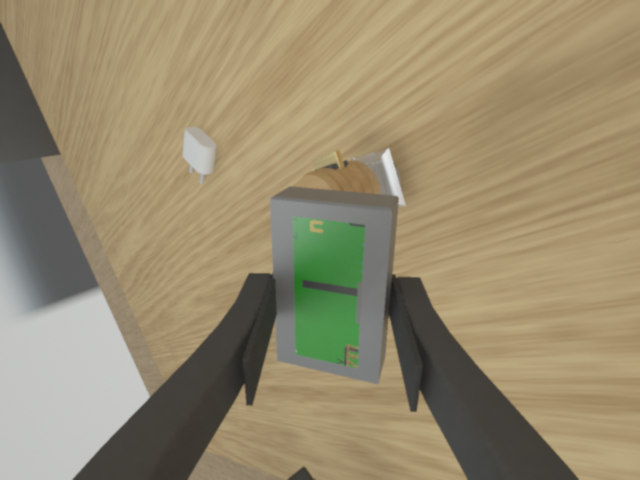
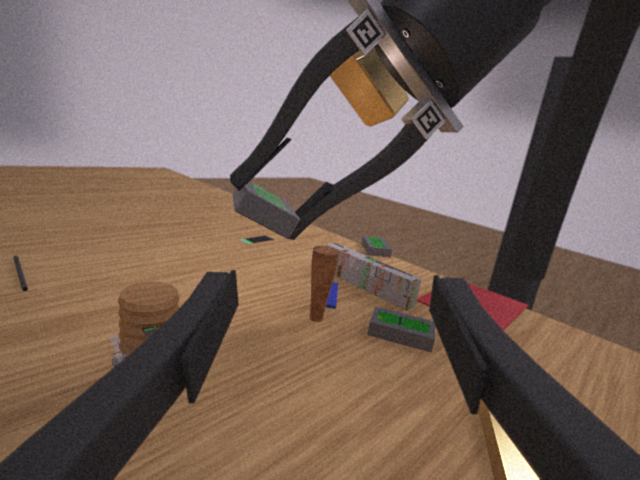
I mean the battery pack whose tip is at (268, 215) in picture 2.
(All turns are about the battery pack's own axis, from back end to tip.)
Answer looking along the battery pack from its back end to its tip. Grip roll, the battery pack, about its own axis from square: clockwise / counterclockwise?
Clockwise

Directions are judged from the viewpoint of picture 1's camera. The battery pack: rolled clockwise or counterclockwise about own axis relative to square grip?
Clockwise

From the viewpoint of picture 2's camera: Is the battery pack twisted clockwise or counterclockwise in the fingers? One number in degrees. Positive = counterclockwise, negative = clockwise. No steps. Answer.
16

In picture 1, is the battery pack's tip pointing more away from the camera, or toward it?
Away

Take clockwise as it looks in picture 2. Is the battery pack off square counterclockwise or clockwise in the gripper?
Counterclockwise
